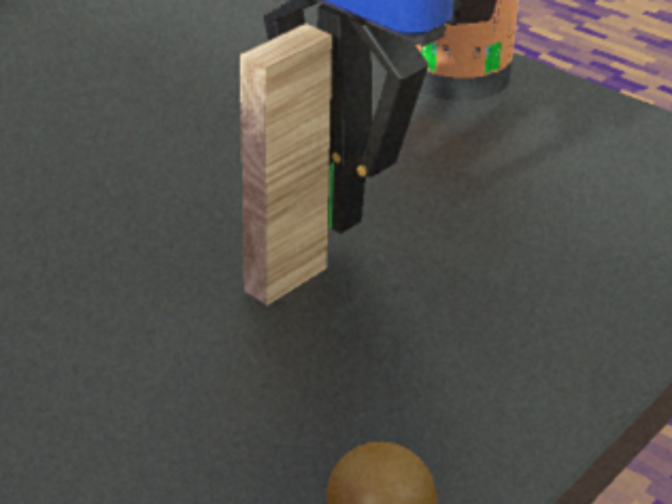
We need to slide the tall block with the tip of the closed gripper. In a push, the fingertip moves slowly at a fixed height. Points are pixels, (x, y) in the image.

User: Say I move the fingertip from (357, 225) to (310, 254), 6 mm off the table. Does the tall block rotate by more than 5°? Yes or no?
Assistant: No

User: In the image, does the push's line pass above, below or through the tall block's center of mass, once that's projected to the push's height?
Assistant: Through it

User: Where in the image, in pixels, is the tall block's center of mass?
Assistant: (286, 168)

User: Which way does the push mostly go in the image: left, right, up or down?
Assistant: left
